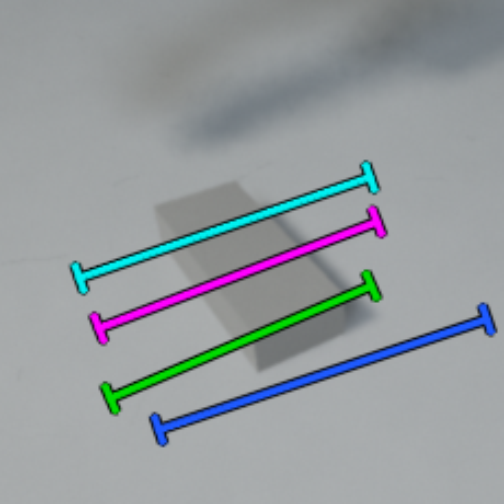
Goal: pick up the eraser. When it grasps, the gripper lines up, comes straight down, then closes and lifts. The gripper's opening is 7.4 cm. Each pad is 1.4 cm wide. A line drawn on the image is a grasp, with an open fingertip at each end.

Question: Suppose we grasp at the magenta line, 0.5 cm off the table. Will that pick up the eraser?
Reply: Yes.
